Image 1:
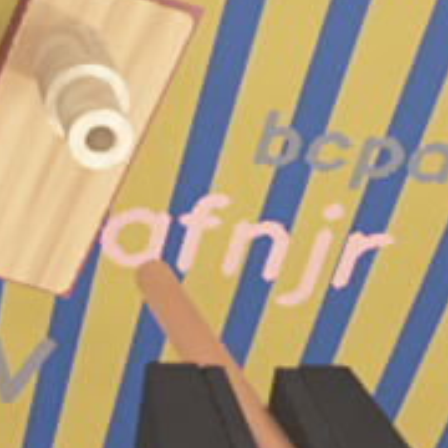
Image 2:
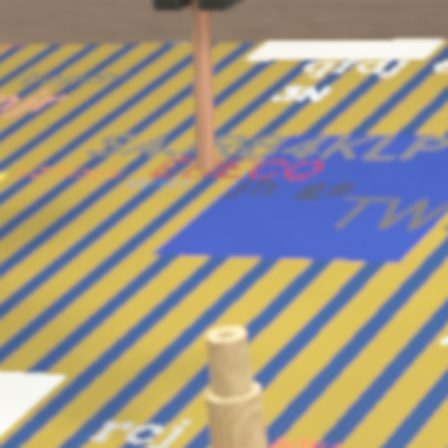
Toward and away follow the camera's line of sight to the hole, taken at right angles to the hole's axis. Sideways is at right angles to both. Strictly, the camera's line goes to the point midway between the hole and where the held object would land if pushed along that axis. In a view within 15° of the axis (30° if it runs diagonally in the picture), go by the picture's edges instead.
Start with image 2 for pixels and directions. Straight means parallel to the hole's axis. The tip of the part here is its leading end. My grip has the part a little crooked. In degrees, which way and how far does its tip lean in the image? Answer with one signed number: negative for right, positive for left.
5°
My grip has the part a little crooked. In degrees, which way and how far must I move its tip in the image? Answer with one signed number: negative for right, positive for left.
-5°
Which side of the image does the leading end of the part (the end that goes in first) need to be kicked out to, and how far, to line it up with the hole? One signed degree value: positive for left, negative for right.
-5°
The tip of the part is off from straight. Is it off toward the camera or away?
toward
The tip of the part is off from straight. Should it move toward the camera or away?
away
